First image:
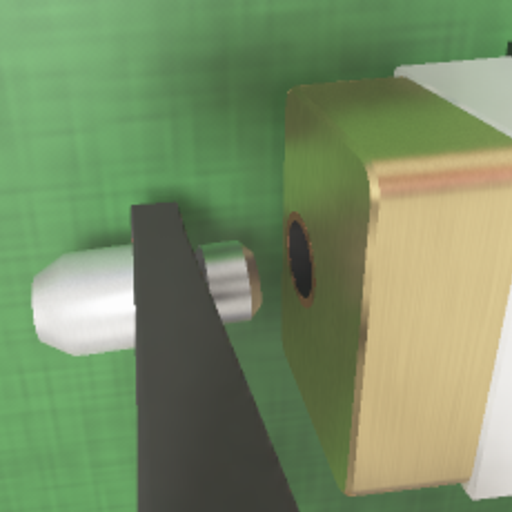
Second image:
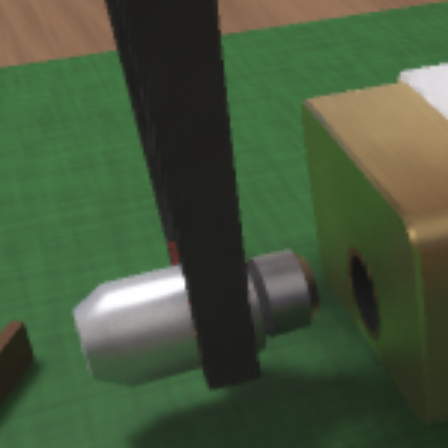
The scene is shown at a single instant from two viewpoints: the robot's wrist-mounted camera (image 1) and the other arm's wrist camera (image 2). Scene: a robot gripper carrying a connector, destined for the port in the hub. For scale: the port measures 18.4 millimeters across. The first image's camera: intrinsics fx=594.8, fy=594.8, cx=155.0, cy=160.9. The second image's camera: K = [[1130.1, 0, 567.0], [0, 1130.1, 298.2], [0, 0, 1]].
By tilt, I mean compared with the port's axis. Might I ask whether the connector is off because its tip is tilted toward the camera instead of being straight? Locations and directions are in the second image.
No

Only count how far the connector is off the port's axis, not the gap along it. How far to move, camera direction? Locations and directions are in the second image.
2.9 mm away from the camera.

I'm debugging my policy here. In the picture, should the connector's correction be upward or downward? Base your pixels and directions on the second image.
Downward
